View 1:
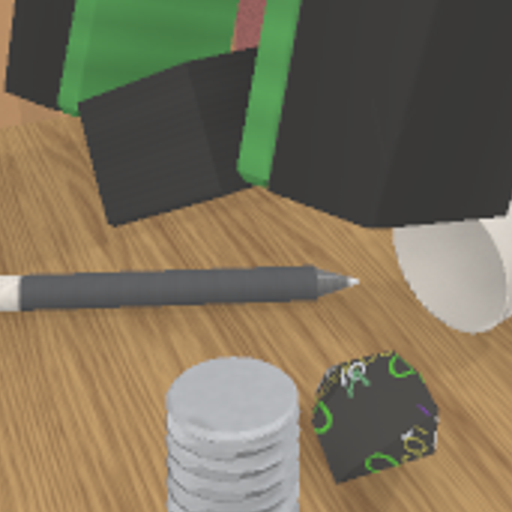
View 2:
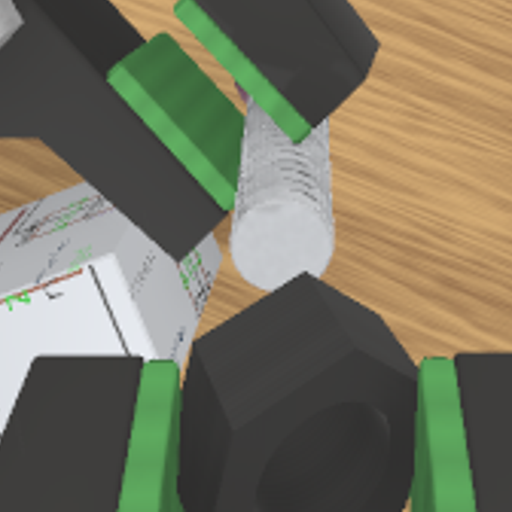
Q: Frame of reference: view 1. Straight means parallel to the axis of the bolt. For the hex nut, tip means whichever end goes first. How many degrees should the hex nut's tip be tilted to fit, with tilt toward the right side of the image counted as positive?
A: -15.5°
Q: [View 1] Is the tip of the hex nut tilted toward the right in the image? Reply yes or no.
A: yes
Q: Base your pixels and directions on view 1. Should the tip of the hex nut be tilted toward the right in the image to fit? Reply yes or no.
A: no
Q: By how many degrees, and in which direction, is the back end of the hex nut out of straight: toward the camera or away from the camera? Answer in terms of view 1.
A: 20.6°, away from the camera
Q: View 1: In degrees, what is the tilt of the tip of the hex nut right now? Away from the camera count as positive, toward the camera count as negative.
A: -20.6°
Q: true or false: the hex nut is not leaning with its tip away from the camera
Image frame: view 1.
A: true
